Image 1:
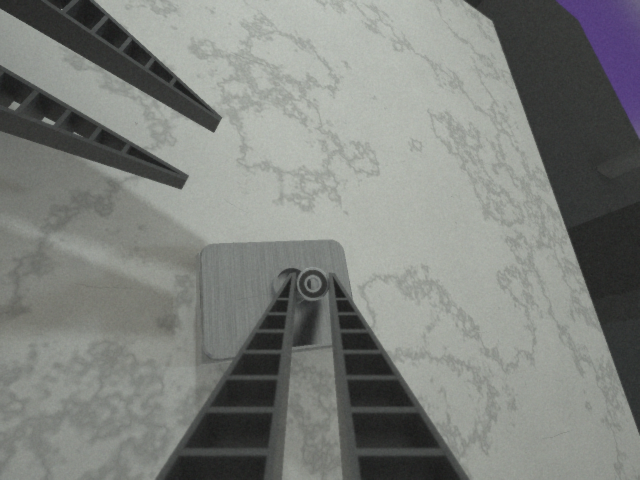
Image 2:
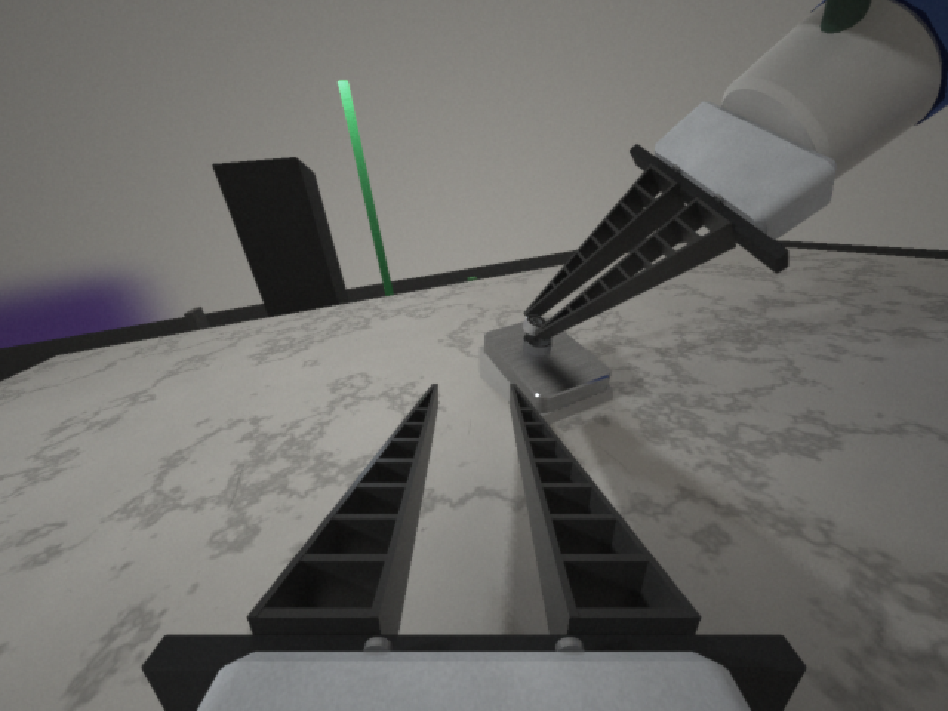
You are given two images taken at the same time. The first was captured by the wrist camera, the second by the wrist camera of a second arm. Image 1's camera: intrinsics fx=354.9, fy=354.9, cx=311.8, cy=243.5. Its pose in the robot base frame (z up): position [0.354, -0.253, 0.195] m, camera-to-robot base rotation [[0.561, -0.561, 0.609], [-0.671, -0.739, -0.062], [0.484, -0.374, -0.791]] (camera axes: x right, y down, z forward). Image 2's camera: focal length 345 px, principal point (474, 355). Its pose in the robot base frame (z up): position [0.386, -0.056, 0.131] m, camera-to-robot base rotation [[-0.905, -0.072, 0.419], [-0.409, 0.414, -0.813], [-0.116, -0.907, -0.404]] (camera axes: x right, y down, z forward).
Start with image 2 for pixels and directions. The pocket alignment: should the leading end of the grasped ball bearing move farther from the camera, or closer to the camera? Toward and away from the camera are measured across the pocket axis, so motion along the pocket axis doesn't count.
Closer
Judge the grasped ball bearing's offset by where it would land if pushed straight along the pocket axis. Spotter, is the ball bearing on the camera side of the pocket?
No
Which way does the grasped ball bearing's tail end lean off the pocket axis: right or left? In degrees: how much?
Right, 15 degrees
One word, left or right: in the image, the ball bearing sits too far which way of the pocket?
left
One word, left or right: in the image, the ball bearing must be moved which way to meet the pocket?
right
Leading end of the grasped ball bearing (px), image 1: (311, 284)
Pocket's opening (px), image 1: (292, 283)
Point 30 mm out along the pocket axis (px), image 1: (306, 264)
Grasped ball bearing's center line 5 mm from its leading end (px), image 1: (312, 284)
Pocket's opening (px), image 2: (537, 339)
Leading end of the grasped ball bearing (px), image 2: (533, 329)
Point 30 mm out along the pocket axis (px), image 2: (542, 300)
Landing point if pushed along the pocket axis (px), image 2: (532, 332)
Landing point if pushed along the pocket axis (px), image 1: (310, 285)
